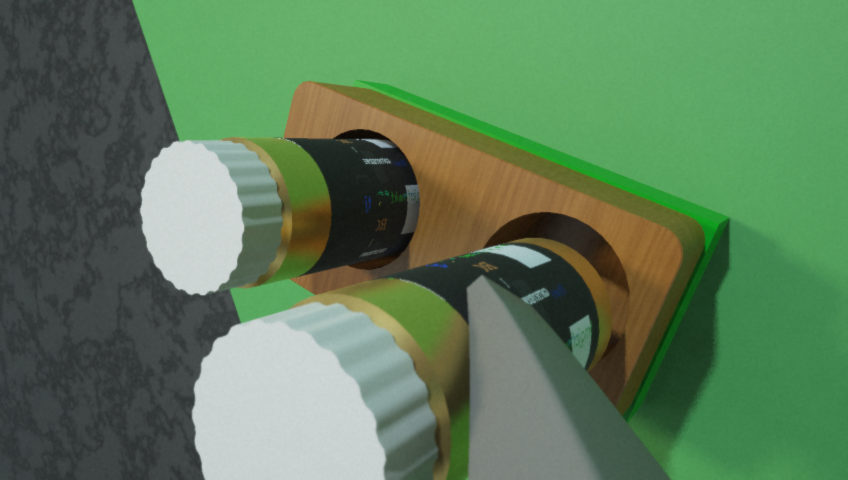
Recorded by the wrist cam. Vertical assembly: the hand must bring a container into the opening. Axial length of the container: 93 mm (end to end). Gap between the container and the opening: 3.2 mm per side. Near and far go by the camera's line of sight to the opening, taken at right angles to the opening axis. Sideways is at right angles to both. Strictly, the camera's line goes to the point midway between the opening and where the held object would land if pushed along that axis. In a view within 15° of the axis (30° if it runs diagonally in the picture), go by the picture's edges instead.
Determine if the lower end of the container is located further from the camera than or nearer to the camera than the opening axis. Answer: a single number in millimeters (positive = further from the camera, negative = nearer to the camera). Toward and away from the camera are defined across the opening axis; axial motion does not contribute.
-1

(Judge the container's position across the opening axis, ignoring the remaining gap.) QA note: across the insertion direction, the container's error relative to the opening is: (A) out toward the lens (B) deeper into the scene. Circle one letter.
A

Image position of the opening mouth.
(546, 293)

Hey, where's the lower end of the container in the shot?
(540, 310)

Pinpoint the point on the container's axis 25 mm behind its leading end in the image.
(497, 333)

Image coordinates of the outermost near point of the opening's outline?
(617, 256)

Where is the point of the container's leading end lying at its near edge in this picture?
(596, 281)

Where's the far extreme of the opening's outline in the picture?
(484, 326)

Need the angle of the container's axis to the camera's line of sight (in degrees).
26°

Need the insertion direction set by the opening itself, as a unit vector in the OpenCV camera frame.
[0.53, -0.12, 0.84]

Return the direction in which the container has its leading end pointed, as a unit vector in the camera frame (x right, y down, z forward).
[0.53, -0.11, 0.84]

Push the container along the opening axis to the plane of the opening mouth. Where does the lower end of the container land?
(554, 302)

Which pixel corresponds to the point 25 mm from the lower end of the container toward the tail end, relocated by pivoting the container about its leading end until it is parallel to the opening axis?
(497, 333)
